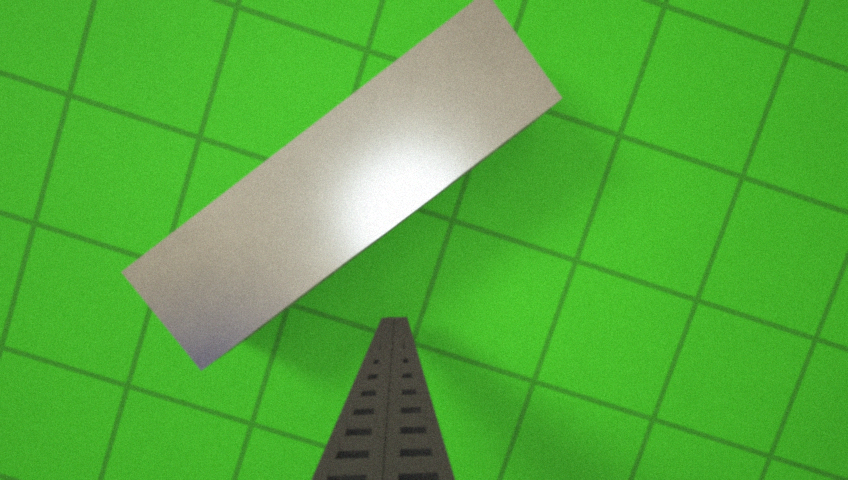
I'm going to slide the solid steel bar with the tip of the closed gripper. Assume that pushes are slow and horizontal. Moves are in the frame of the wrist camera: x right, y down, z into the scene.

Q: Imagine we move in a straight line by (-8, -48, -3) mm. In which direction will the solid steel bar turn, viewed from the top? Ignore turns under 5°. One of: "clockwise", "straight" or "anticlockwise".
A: anticlockwise

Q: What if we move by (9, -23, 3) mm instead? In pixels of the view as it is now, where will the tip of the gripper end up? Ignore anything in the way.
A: (422, 257)

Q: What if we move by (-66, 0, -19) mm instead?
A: (165, 338)

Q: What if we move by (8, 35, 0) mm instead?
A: (417, 423)
